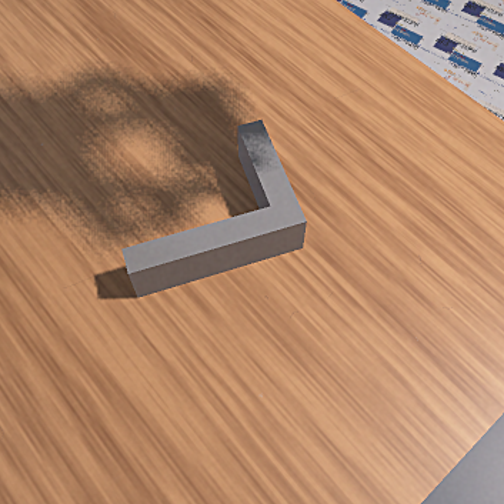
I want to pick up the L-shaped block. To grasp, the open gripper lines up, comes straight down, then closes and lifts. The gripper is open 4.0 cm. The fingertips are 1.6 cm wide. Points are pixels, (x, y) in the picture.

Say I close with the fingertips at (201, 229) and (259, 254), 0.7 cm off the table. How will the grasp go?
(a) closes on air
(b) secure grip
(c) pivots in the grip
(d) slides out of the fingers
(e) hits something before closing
e
